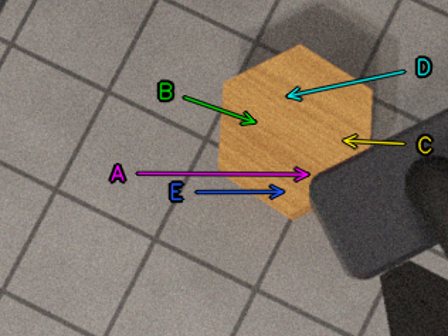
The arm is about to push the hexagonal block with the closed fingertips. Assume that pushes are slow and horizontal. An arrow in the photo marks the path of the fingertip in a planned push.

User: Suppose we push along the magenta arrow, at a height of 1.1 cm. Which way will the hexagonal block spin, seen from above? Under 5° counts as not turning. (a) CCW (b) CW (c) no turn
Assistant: a
